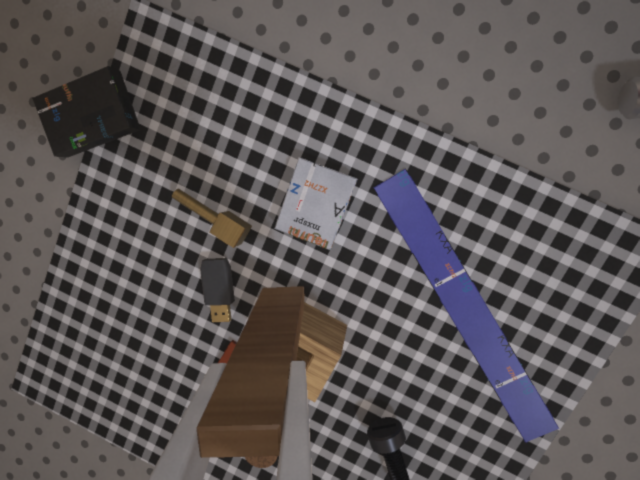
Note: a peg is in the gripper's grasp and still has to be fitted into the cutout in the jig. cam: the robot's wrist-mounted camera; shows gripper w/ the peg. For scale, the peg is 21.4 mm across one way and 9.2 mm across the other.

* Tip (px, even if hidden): [283, 294]
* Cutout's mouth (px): [290, 352]
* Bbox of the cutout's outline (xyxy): [268, 335, 312, 370]
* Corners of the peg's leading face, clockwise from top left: [263, 288], [302, 286], [303, 301], [265, 302]
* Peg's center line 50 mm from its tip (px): [270, 338]
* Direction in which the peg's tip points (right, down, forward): [0.02, -0.22, 0.98]
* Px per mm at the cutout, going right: 1.8
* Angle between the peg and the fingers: 8°
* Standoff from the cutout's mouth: 2.6 mm
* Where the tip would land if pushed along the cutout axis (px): [284, 293]

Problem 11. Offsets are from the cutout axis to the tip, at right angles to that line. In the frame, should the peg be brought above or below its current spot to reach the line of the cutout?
Below

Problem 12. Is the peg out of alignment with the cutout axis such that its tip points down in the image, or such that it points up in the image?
Up

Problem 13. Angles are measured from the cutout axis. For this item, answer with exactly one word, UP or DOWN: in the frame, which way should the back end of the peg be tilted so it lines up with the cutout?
UP

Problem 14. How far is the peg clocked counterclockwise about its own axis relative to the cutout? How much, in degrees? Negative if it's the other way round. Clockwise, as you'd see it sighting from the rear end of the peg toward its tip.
29

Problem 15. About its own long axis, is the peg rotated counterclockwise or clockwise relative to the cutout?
Counterclockwise

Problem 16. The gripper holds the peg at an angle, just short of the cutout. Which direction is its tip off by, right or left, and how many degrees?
Left, 7 degrees

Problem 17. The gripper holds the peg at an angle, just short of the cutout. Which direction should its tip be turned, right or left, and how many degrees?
Right, 7 degrees
